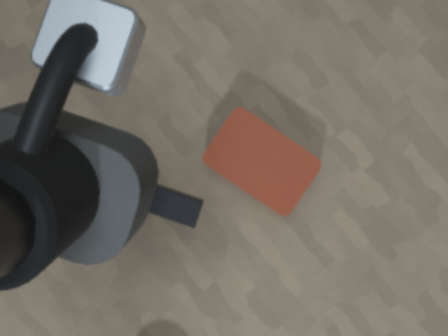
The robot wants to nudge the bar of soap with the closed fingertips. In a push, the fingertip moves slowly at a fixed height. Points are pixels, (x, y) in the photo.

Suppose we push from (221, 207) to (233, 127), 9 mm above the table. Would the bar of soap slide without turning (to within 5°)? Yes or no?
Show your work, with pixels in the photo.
In the photo, it goes mostly up.
The center of mass is at (262, 162).
The push's line passes left of the center of mass.
Pushing up, left of the center of mass, turns it clockwise.
Answer: No
